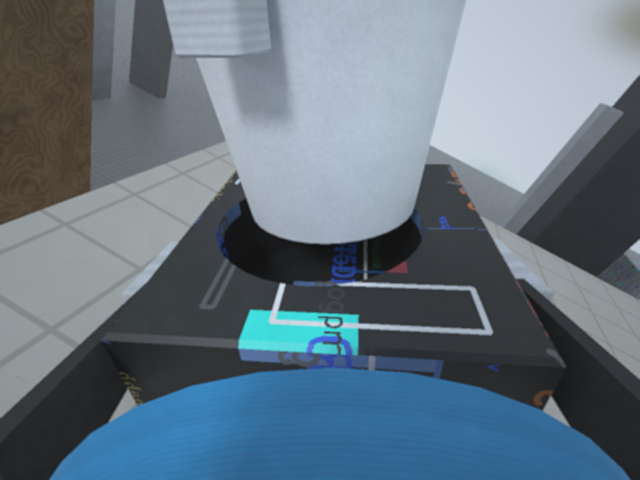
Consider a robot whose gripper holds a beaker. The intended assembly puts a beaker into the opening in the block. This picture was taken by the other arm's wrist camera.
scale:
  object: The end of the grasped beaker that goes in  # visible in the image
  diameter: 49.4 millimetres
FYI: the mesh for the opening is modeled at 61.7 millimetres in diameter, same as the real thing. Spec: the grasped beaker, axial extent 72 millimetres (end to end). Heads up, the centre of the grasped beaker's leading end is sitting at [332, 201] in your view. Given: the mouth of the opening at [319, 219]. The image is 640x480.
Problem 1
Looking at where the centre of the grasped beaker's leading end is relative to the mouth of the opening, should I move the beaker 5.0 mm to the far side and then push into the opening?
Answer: No. That move goes the wrong way. Shift the beaker 5.0 mm to the near side. Then push it straight in.
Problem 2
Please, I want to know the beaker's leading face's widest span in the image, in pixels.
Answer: 161
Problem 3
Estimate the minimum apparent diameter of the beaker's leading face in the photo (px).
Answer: 70
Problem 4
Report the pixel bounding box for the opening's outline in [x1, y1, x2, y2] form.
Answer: [216, 179, 424, 285]
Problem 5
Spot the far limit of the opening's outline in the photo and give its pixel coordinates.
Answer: [319, 179]
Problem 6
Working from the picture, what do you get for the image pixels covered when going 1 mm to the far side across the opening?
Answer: 1.6
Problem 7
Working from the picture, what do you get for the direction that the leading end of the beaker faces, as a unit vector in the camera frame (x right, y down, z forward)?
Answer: [0.06, 0.85, 0.52]
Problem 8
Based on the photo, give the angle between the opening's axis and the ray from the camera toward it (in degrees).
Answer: 60
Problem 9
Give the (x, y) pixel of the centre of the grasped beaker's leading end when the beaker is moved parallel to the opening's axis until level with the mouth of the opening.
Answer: [332, 211]
